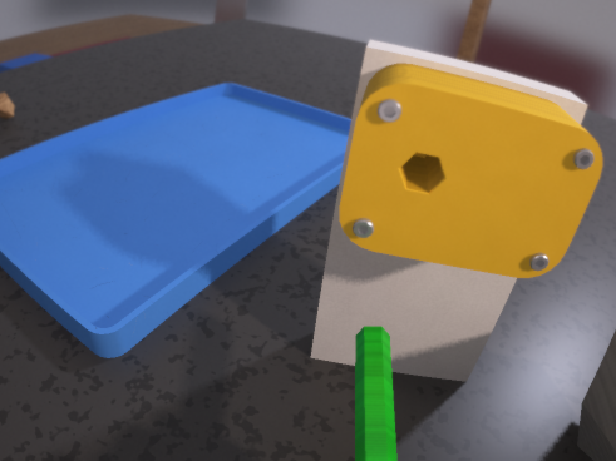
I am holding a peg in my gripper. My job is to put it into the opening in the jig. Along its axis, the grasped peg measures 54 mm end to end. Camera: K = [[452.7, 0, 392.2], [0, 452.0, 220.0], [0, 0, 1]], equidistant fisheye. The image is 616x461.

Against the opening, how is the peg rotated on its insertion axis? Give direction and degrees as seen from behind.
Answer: Anticlockwise 10°
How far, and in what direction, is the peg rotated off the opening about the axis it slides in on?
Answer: 10 degrees counterclockwise
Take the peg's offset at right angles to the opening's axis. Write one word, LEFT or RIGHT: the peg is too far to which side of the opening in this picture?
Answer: LEFT
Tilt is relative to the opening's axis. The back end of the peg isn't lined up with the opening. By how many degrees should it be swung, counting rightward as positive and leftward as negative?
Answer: -4°
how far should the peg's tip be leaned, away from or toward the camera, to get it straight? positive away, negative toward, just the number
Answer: +6°
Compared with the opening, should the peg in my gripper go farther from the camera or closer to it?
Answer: It should go closer to the camera.
